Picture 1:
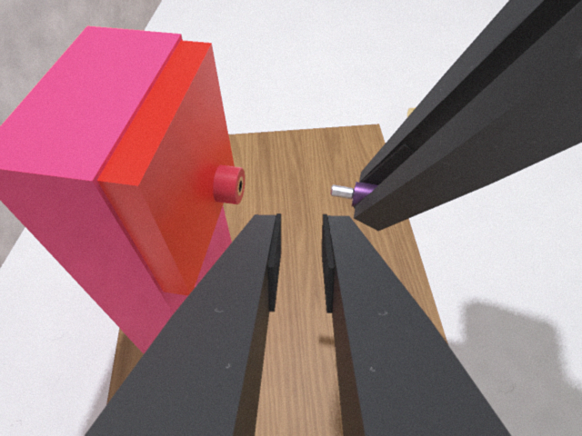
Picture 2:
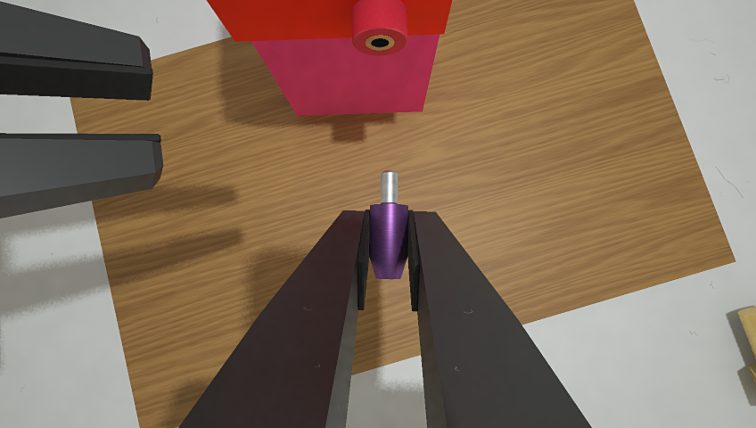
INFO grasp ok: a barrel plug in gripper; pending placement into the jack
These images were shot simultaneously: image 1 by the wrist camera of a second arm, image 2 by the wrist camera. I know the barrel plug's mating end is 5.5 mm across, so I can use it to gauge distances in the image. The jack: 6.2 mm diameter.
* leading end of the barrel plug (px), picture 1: (330, 190)
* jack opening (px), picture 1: (240, 186)
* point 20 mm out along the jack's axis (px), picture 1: (279, 191)
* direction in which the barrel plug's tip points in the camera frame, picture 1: [-0.98, -0.18, 0.11]
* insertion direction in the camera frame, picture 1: [-0.98, -0.13, 0.12]
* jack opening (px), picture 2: (379, 43)
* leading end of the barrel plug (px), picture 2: (389, 171)
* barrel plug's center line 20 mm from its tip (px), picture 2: (388, 234)
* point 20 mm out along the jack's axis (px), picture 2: (381, 100)
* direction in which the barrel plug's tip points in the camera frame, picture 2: [0.01, -1.00, 0.08]
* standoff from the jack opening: 44.9 mm
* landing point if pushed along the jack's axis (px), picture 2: (385, 37)
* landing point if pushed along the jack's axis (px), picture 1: (240, 178)

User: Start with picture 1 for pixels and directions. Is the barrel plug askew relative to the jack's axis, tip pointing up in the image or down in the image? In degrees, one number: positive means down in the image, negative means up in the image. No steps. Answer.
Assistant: -3

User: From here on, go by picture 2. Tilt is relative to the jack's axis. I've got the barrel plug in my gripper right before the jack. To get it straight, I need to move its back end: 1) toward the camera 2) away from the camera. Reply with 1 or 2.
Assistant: 1

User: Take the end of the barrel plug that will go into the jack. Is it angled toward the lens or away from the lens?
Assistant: Toward the lens
